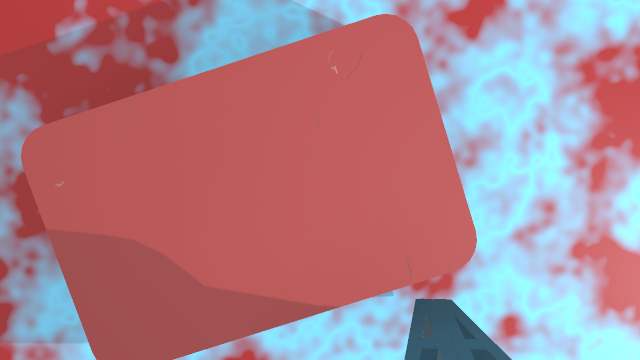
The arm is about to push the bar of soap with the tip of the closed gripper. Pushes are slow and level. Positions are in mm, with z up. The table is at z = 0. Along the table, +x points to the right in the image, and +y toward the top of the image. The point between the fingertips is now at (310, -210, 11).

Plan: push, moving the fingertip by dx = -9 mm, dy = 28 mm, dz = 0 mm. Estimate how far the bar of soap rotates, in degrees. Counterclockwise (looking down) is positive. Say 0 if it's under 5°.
16
